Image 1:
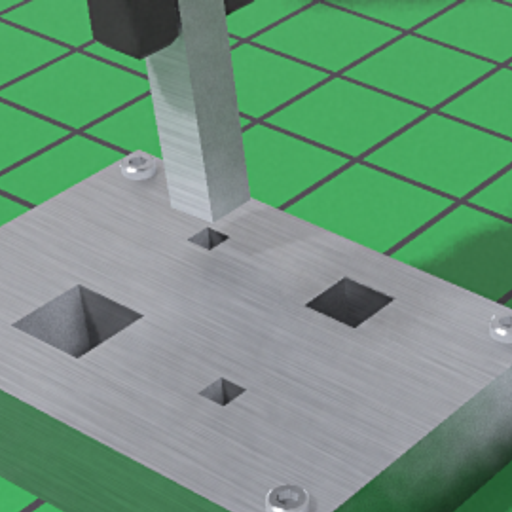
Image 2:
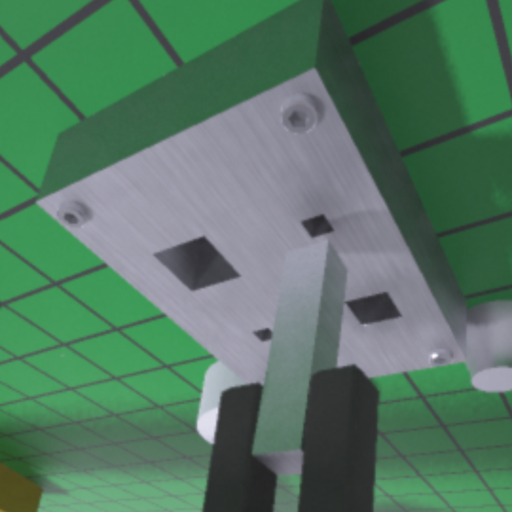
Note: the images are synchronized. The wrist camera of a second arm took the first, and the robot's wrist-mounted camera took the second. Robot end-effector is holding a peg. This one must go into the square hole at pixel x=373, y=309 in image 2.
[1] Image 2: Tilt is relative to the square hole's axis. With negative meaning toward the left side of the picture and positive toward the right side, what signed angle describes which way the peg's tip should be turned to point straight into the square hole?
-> -1.6°
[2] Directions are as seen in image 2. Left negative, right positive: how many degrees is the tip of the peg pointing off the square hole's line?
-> 1.6°
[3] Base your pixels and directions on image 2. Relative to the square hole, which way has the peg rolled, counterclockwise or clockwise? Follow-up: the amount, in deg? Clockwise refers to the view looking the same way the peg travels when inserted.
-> 0.0°
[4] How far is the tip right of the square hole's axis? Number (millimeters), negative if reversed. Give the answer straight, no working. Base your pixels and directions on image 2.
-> -13.0
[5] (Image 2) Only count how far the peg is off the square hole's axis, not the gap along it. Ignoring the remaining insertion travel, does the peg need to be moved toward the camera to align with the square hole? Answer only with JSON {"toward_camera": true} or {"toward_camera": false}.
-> {"toward_camera": false}
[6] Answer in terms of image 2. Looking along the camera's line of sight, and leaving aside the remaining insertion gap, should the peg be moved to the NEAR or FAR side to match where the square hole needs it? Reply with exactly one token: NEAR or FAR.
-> FAR
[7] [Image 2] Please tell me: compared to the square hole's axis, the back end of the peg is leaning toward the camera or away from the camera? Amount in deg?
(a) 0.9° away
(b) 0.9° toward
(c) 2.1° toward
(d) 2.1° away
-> c
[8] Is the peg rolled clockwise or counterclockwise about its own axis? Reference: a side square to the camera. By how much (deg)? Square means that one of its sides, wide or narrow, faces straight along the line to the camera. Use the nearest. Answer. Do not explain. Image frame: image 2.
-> counterclockwise, 31.6°
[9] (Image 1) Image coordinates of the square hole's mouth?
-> [349, 301]
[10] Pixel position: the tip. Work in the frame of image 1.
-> [211, 203]
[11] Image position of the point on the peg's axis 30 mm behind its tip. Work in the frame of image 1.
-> [182, 20]
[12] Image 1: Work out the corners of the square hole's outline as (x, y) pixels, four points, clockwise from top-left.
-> [303, 304], [344, 276], [395, 298], [354, 327]
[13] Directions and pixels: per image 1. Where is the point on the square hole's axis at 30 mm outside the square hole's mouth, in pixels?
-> [341, 125]
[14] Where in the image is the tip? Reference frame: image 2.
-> [317, 261]
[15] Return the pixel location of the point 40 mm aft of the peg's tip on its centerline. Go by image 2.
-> [292, 439]
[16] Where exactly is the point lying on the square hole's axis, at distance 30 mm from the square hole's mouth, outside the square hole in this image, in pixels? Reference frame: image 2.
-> [367, 421]
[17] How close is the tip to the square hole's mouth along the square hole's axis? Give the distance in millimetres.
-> 7.3 mm
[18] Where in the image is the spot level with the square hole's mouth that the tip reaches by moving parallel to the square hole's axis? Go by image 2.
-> [320, 232]
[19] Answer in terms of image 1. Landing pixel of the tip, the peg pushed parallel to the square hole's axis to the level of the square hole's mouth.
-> [215, 242]
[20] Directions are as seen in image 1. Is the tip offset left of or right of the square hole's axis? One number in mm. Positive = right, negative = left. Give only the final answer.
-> -21.3
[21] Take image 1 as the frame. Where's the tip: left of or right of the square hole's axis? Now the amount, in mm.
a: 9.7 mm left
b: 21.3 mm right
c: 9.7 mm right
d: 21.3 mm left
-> d
